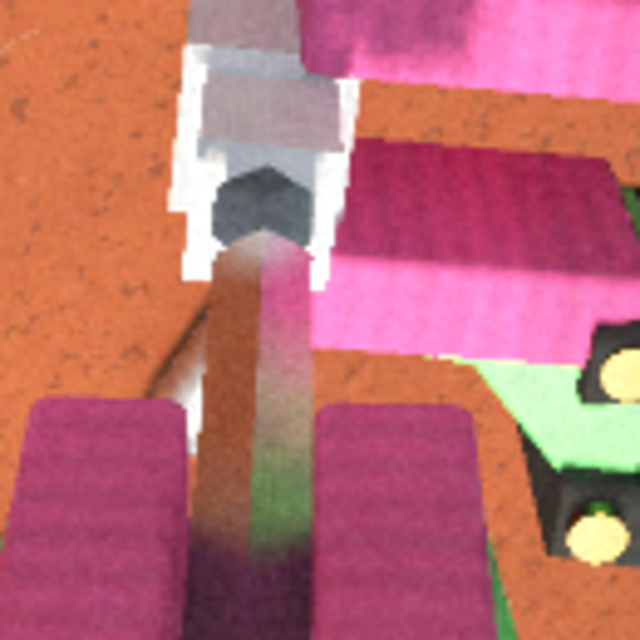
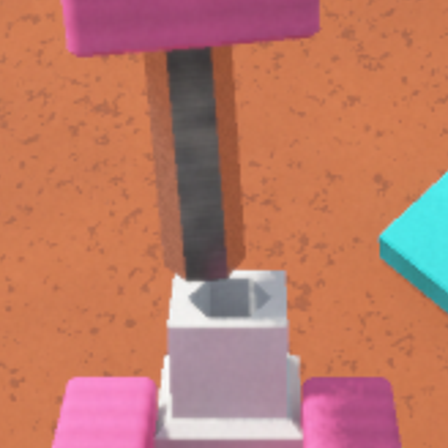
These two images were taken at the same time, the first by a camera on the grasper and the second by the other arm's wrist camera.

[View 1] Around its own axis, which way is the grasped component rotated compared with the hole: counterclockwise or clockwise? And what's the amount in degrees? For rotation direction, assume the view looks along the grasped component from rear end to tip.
6° counterclockwise
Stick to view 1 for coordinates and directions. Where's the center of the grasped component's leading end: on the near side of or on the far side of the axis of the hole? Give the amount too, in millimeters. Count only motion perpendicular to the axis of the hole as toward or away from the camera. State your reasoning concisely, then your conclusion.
View 1: tip at (263, 272), hole at (262, 215)
View 2: tip at (205, 265), hole at (229, 297)
Let g be the gap along the axis, d the offset away from view 1's camera, and s the offset to the right in view 1
s ≈ 0.2 mm
In view 1 it looks 3.8 mm out along the axis: 0.51 g + 0.86 d = 3.8
In view 2 it looks 2.9 mm out along the axis: 0.84 g - 0.03 d - 0.54 s = 2.9
Solving: g = 3.7 mm, d = 2.2 mm
Answer: 2.2 mm to the far side
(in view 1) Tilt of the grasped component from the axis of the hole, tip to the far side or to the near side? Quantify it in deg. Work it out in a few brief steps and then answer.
If it were straight, the grasped component would be seen about 32° from end-on
It's seen about 35° from end-on
Its rear end leans 35 - 32 = 3° to the far side, so its tip points to the near side
Answer: 3° to the near side
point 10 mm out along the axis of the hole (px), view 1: (260, 296)
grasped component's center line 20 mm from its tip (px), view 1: (254, 473)
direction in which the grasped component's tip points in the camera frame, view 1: [0.03, -0.42, 0.91]
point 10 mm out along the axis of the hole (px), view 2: (228, 203)
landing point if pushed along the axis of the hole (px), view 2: (205, 299)
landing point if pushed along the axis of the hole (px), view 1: (264, 244)
